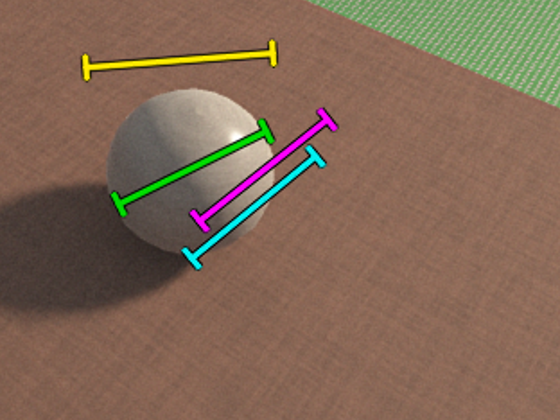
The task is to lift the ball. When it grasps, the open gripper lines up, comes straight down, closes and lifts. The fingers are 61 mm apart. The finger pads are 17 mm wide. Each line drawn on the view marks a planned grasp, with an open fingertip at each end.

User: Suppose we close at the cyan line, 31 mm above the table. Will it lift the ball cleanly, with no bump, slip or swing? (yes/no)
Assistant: no
